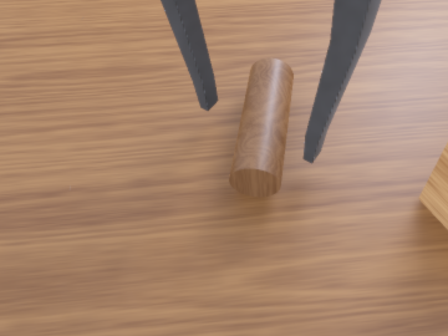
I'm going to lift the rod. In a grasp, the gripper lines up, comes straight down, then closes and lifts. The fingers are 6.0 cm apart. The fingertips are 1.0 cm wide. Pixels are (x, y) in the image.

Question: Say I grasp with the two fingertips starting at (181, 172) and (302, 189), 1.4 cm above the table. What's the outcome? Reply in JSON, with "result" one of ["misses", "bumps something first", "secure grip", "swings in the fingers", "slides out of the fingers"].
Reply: {"result": "secure grip"}
